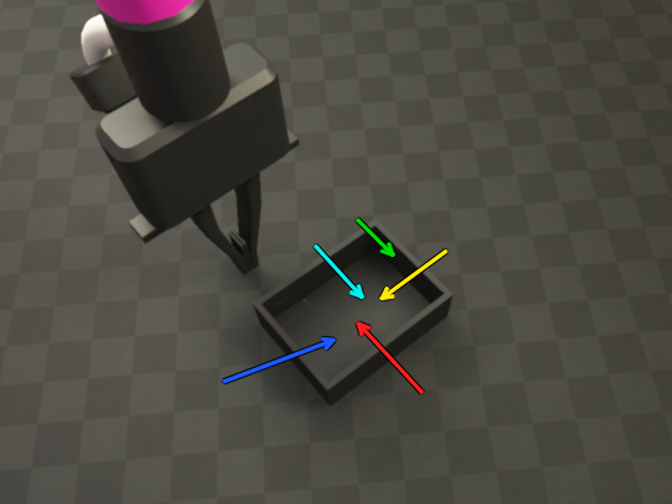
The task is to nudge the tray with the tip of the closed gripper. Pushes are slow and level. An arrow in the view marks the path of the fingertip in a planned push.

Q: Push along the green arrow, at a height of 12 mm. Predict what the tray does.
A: It slides, and turns clockwise by about 20° (seen from above).
